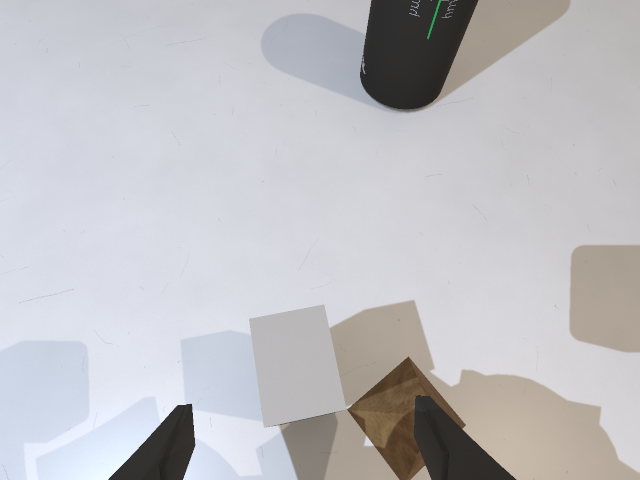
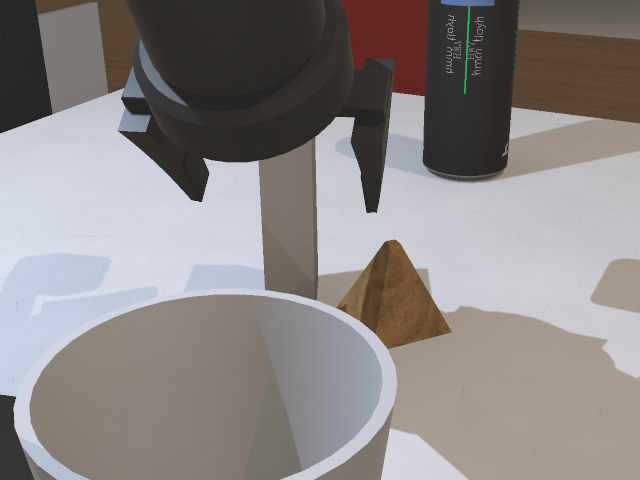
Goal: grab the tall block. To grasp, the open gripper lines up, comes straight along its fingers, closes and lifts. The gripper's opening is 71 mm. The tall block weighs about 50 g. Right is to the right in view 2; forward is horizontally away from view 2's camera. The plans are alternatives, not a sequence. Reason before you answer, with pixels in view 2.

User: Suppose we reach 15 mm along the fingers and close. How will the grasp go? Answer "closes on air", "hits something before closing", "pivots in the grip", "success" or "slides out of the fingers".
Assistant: Open fingertips: [214, 206] and [371, 216]
Their height above the table: 46 mm
Way in: clear.
The fingers overlap it by 28 mm from their tips.
Width at the pads: 24 mm
Once gripped, the pads press on it head-on.
Weight: about 50 g
Center of mass: [290, 213]
The pads can hold that.
Answer: success

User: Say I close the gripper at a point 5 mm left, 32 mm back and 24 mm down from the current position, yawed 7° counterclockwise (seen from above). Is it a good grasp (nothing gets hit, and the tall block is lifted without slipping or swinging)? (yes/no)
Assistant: Open fingertips: [186, 275] and [362, 279]
Their height above the table: 34 mm
Way in: clear.
Between the pads: nothing. They close 32 mm to the side of it.
Answer: no

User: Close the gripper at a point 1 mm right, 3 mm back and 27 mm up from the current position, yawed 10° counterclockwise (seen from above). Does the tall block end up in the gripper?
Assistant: Open fingertips: [198, 135] and [372, 133]
Their height above the table: 85 mm
Way in: clear.
Between the pads: nothing. They close 2 mm short of it.
Answer: No

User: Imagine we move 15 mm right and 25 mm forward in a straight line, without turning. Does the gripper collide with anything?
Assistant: Path of the gripper's tip: [285, 192] to [320, 171]
Height above the table: 58 mm to 58 mm
Nothing is in the way.
Answer: No

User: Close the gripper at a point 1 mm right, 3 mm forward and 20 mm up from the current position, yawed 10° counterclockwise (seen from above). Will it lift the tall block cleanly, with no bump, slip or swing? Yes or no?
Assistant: Open fingertips: [202, 146] and [372, 145]
Their height above the table: 78 mm
Way in: clear.
The fingers overlap it by 6 mm from their tips.
Width at the pads: 21 mm
Once gripped, the pads press on it head-on.
Weight: about 50 g
Center of mass: [290, 213]
The pads can hold that.
Answer: Yes
